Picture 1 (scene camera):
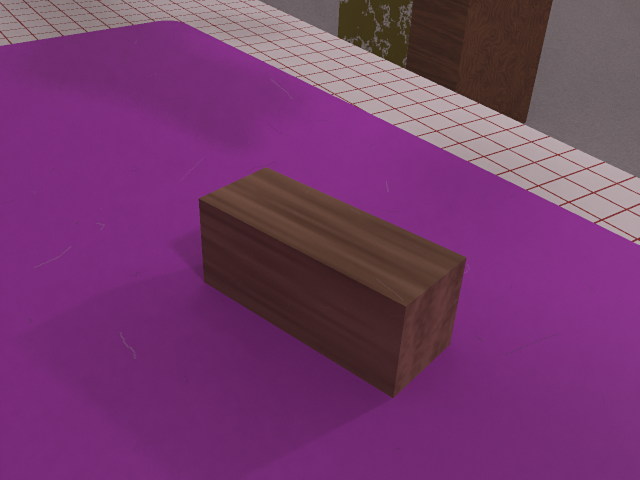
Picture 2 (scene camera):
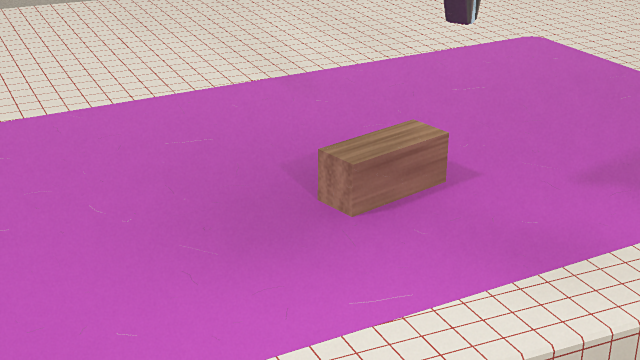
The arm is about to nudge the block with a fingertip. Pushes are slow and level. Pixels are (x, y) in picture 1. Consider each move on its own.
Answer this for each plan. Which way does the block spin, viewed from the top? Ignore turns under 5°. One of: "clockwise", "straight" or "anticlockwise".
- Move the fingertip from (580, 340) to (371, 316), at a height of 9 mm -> clockwise
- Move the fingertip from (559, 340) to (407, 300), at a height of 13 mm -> straight
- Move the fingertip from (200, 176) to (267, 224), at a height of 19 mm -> straight
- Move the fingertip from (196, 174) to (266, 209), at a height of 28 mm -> straight
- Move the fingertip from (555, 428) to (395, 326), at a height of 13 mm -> straight
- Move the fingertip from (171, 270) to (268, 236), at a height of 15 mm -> clockwise
